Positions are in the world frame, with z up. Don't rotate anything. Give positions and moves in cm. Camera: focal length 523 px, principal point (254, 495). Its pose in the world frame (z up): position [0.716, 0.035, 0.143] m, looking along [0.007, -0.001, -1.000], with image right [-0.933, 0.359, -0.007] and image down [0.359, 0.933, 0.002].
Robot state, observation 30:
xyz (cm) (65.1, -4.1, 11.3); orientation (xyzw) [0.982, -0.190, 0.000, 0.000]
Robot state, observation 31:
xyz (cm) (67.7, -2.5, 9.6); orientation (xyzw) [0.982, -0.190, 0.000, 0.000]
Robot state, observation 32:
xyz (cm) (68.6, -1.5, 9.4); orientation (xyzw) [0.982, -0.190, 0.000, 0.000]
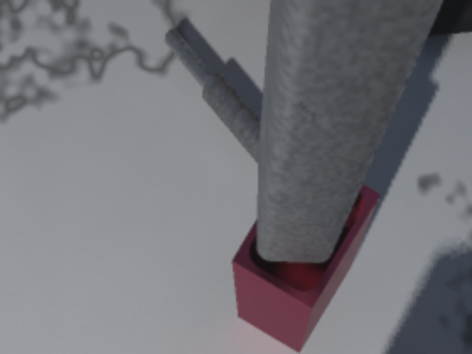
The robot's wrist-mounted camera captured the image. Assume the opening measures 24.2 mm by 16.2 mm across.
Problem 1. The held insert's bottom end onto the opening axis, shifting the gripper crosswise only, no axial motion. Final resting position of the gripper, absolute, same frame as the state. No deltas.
(68.4, -1.3, 9.4)

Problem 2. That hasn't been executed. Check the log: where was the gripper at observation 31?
(67.7, -2.5, 9.6)
